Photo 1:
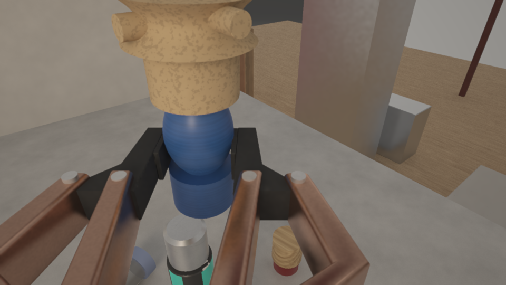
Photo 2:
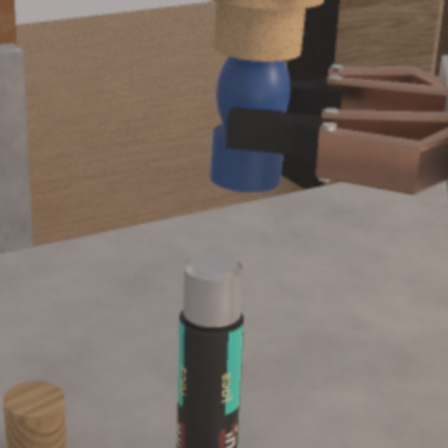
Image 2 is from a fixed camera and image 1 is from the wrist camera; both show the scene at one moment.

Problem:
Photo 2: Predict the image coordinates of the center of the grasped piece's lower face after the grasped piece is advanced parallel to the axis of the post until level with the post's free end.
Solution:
(241, 248)
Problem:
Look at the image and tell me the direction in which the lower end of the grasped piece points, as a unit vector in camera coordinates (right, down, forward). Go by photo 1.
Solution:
[-0.03, 0.82, 0.57]
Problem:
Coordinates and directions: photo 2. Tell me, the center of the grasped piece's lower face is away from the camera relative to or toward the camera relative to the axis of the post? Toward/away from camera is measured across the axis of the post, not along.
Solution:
away
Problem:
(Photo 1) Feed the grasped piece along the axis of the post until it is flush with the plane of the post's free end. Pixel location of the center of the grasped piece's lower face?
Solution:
(209, 240)
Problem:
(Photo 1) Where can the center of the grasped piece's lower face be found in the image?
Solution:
(204, 196)
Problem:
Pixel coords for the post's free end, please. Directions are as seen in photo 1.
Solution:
(184, 226)
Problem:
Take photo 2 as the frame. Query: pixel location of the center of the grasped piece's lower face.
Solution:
(244, 179)
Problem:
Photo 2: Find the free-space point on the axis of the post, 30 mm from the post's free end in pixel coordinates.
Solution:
(216, 191)
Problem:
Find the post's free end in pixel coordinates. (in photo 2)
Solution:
(213, 262)
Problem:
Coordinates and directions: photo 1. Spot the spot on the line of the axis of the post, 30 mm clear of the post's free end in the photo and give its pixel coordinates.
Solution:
(176, 182)
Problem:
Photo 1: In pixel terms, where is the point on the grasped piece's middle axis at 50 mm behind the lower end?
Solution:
(195, 95)
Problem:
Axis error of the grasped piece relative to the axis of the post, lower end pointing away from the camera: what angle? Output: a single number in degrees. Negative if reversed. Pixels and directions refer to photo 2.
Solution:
-1
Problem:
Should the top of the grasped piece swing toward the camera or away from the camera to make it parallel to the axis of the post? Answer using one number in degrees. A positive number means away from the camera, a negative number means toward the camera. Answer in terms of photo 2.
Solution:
-1
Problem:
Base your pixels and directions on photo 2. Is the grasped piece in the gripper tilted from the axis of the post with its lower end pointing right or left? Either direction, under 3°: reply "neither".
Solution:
neither
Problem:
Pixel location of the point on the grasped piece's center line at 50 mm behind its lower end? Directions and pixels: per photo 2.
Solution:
(256, 51)
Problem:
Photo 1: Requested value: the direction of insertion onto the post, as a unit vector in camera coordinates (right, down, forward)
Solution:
[0.00, 0.84, 0.54]
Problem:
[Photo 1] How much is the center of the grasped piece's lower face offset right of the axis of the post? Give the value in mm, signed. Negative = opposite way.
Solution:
11.5
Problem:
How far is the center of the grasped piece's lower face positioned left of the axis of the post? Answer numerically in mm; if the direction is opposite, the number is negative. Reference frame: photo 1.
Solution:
-11.5
